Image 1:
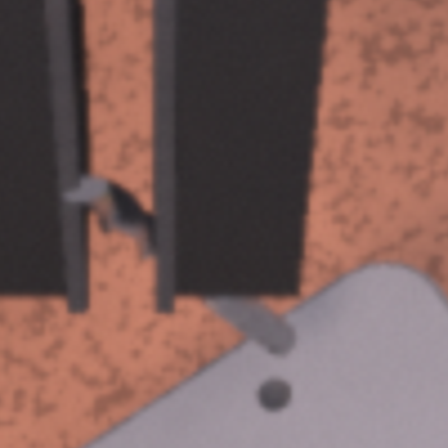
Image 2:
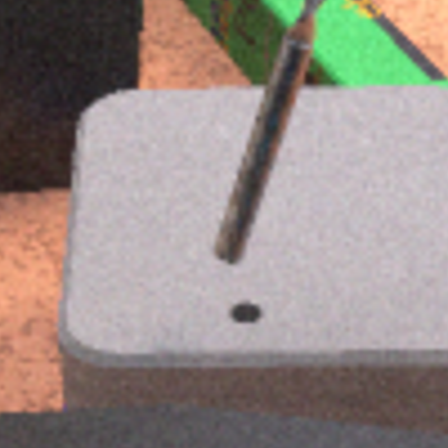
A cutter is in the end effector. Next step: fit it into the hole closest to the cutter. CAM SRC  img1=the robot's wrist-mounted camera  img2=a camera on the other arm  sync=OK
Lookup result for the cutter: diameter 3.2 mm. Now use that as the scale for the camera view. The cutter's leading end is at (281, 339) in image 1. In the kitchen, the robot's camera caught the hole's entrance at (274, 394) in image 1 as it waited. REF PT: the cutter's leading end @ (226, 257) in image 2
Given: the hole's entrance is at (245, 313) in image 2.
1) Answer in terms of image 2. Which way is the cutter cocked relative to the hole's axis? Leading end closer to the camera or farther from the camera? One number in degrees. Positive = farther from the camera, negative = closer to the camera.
-10.6

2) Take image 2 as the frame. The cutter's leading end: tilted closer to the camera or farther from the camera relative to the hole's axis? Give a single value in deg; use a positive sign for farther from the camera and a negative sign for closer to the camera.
-10.6

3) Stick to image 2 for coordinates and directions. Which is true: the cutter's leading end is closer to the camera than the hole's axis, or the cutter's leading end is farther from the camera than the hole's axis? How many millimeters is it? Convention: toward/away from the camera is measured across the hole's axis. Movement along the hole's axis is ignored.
closer, 0.7 mm

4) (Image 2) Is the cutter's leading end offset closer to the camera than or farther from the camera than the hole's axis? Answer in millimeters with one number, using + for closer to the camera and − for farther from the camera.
+0.7

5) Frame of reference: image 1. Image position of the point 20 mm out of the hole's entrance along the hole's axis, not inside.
(258, 286)

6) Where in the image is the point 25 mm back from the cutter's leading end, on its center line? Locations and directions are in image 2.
(300, 34)

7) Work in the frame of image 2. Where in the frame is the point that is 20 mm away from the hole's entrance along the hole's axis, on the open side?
(242, 154)

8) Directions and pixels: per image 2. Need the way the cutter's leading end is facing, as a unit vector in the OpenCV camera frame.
[-0.29, 0.82, 0.50]

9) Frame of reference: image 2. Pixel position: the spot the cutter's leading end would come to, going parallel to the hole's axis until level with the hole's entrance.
(228, 317)

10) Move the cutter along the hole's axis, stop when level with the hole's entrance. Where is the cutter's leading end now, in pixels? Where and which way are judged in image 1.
(286, 379)

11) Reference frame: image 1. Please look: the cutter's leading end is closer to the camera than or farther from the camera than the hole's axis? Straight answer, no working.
farther

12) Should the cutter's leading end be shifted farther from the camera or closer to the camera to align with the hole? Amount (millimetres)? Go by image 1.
closer, 1.4 mm

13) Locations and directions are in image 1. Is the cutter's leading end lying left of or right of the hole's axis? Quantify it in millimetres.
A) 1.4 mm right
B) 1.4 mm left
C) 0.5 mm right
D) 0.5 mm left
A

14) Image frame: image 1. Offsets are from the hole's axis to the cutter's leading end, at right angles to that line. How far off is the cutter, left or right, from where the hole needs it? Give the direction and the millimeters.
1.4 mm right
